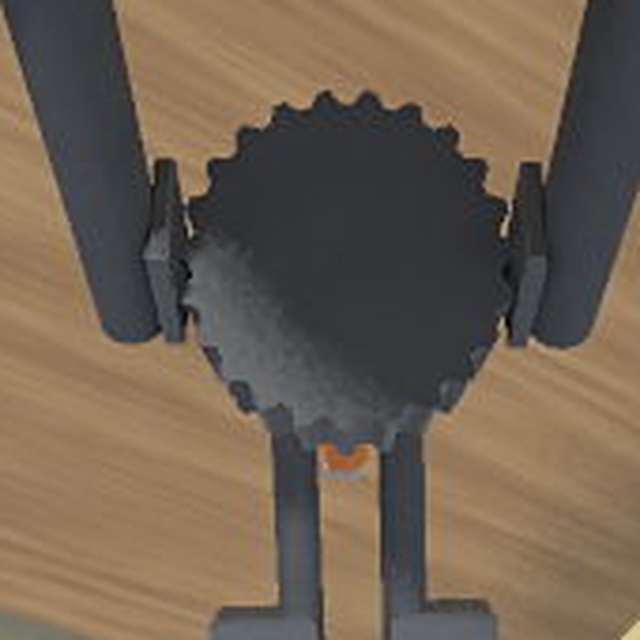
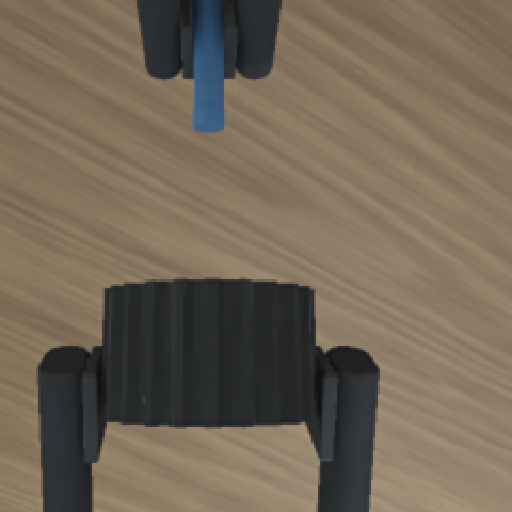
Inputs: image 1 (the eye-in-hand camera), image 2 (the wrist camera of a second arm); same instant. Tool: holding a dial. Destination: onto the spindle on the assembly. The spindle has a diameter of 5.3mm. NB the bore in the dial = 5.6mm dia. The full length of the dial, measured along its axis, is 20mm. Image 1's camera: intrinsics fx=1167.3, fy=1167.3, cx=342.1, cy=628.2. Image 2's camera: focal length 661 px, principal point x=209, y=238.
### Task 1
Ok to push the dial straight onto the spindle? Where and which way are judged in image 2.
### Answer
Yes. It's lined up and straight, so guide it straight on.
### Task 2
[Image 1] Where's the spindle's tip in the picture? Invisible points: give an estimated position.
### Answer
x=346, y=360
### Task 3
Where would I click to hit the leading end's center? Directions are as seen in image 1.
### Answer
x=346, y=310
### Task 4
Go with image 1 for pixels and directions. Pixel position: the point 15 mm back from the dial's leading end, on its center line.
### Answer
x=346, y=274
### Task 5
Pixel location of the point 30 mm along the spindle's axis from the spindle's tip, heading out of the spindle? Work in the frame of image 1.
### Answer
x=346, y=306
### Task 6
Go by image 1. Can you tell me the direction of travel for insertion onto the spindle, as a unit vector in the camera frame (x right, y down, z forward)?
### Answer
[0.00, -0.02, 1.00]
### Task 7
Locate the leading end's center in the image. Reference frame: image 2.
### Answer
x=209, y=291
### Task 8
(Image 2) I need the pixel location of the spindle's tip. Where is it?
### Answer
x=209, y=128
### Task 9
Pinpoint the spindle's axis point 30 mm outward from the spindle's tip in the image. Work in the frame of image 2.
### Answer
x=209, y=304
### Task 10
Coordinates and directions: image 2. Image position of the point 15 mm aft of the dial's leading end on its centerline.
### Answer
x=209, y=386
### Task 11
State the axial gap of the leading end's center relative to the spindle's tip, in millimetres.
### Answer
27.9 mm
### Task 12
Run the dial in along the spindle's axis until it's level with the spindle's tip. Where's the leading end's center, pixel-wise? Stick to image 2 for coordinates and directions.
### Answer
x=209, y=128
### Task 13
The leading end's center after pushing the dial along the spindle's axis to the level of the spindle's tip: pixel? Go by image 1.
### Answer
x=346, y=360
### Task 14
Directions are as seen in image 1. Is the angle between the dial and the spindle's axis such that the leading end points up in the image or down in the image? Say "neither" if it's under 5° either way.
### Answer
neither
